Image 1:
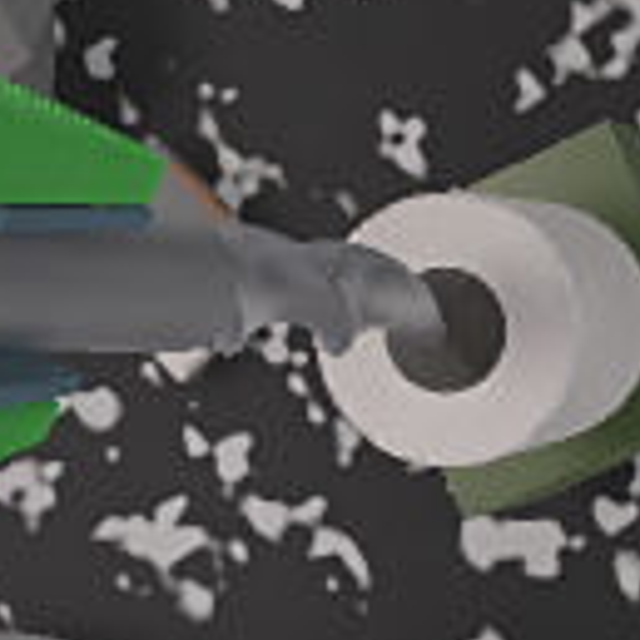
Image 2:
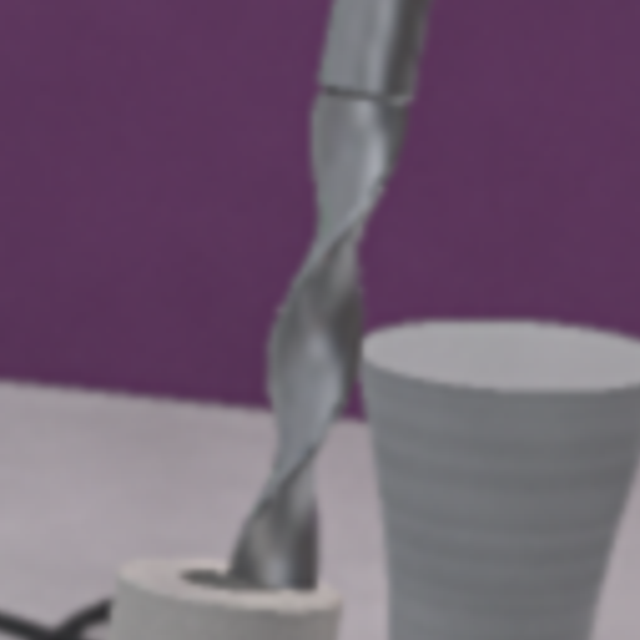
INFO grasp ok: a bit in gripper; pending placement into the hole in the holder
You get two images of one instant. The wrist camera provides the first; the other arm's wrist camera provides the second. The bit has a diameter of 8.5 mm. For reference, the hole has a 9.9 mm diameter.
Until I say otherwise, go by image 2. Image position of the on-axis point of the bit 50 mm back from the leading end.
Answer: (374, 45)
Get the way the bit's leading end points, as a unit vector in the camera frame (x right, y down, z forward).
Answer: [-0.14, 0.96, 0.25]
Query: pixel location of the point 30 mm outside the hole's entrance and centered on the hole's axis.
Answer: (274, 262)
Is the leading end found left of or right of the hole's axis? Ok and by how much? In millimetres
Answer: Right, 3.8 mm
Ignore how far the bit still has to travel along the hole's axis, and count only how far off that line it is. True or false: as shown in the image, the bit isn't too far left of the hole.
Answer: True
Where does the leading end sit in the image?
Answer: (271, 582)
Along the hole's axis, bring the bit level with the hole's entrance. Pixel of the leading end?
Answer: (270, 586)
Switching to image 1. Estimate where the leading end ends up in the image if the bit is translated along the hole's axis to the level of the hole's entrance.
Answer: (403, 305)
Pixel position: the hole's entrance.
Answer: (444, 330)
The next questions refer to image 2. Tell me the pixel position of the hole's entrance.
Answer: (230, 581)
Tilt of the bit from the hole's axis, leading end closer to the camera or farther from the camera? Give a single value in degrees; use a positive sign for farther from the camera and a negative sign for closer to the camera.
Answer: 1
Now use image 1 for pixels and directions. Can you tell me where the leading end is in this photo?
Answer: (402, 305)
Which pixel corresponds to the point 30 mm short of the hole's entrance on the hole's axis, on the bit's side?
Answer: (328, 340)
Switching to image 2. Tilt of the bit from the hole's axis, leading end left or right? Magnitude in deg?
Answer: Left, 3°
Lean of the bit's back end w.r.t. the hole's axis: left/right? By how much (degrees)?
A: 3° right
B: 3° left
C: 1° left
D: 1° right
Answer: A
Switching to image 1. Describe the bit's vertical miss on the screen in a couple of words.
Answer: Too far up
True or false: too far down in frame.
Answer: False
